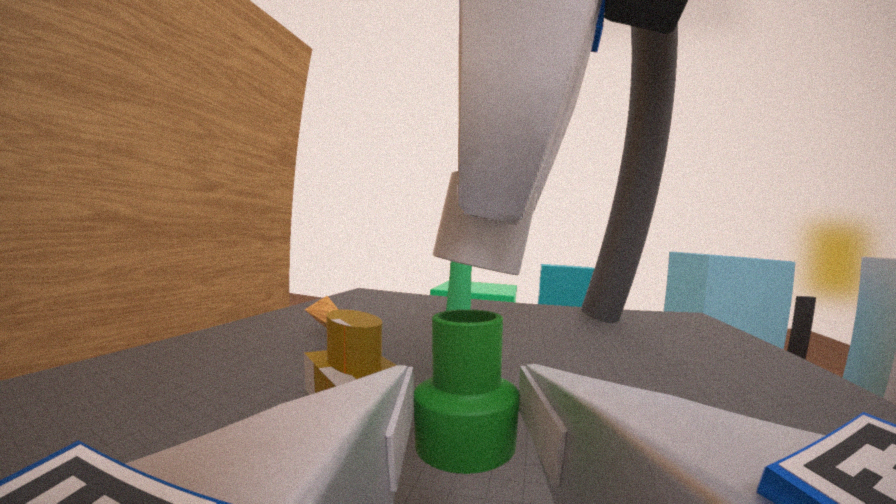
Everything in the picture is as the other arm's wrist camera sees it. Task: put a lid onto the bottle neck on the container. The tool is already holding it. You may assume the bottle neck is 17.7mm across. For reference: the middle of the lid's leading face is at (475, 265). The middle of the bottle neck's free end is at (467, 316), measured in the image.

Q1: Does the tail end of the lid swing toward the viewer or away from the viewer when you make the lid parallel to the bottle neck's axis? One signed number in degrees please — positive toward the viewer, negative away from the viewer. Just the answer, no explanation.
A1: 2
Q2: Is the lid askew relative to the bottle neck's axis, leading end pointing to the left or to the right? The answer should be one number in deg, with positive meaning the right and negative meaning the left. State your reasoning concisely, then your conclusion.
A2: Leading end at (475, 265)
10 mm back along its center line: (484, 225)
If it were straight, that would be at (475, 224)
The difference has a component of 9.0 px to the right
At about 4.06 px/mm, that's 9.0 / 4.06 = 2.2 mm
Its tail end leans asin(2.2 / 10) = 13° that way, so its leading end points to the left
=> -13
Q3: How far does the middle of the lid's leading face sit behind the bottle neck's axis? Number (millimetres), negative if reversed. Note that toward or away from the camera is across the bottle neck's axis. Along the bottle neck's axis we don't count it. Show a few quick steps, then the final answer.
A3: Leading end at (475, 265), bottle neck at (467, 316)
Gap along the axis ≈ 12.6 mm
Pushed straight on, it lands at (475, 315)
Its miss has a component of 0.5 px away from the viewer
Scale that way ≈ 0.85 px/mm
Offset = 0.5 / 0.85 = 0.6 mm
=> 0.6
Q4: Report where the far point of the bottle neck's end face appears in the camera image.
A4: (467, 309)
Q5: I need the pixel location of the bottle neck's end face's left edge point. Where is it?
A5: (432, 315)
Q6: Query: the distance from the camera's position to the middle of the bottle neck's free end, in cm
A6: 9.2 cm
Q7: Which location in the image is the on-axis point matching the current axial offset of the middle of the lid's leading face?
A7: (467, 265)
